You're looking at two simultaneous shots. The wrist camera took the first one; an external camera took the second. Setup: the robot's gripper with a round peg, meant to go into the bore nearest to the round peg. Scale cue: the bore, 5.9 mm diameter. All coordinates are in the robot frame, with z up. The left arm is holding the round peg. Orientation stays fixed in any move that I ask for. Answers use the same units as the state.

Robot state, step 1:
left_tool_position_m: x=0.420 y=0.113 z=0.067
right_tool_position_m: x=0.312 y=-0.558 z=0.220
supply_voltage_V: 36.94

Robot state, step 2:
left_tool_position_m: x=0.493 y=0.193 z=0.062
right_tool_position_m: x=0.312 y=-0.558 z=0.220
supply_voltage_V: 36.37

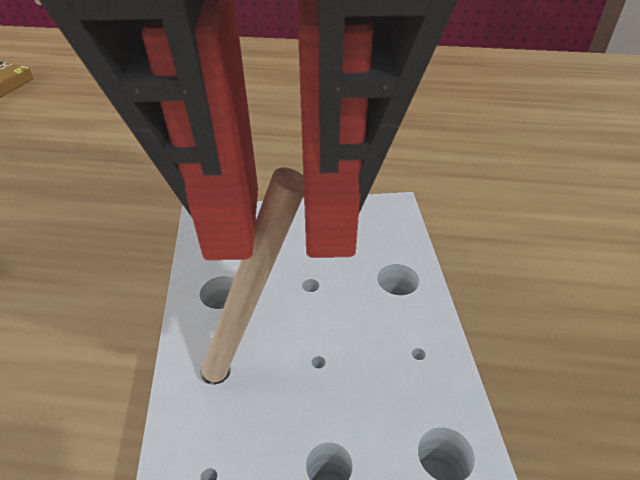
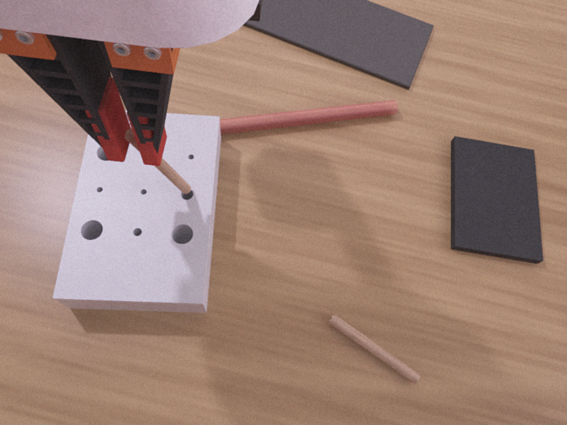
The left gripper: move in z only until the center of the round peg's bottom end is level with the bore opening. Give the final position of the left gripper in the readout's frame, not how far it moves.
x=0.493 y=0.193 z=0.060

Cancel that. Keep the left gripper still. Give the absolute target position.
x=0.493 y=0.193 z=0.062
